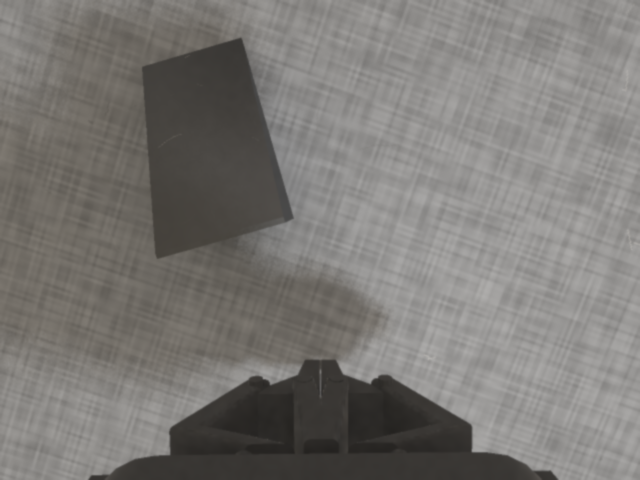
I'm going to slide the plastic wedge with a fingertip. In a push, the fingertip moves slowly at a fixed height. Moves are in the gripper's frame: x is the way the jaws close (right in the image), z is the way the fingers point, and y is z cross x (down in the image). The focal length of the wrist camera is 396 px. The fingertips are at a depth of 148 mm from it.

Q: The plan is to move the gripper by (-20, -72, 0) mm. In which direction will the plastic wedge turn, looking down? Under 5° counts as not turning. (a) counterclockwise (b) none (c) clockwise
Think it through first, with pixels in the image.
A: The push goes from (320, 387) to (262, 194).
In the image, it goes mostly up.
The center of mass is at (219, 167). Projected to the push's height, it's at (206, 162).
The push's line passes right of the center of mass.
Pushing up, right of the center of mass, turns it counterclockwise.
Answer: a

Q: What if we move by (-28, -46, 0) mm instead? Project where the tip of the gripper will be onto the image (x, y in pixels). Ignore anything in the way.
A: (243, 265)
